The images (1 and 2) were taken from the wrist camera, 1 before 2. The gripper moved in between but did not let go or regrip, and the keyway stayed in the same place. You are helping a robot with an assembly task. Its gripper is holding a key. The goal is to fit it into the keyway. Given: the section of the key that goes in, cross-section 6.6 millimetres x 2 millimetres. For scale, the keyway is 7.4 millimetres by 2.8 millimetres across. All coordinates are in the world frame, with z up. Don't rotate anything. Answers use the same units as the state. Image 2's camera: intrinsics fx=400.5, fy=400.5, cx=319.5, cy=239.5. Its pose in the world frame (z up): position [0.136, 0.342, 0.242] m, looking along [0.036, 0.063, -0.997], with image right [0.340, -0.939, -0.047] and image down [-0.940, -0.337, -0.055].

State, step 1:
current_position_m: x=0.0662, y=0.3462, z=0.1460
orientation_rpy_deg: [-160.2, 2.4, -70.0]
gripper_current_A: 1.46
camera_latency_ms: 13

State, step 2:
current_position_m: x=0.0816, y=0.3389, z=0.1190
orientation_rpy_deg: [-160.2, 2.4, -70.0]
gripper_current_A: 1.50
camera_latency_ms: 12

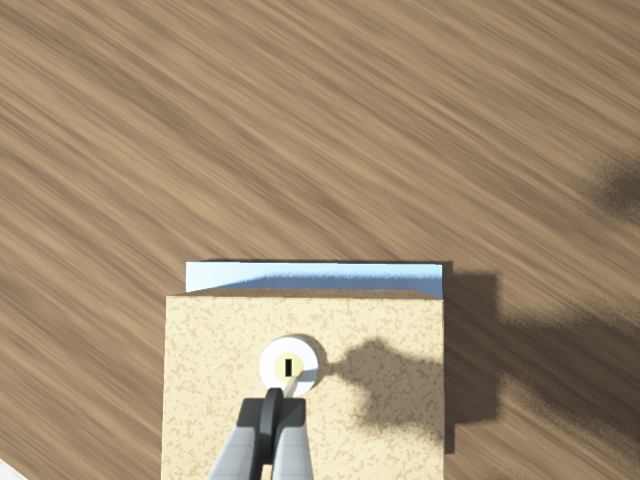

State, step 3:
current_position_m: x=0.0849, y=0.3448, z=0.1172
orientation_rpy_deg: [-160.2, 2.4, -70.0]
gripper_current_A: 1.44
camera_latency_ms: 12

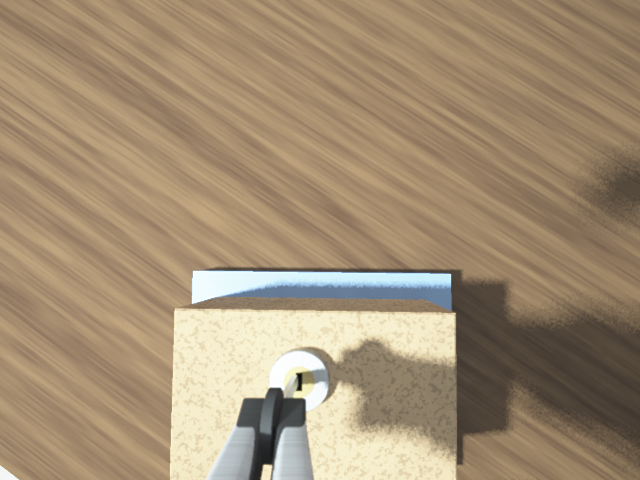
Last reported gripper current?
1.44 A
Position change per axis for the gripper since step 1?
x=0.0187, y=-0.0014, z=-0.0288
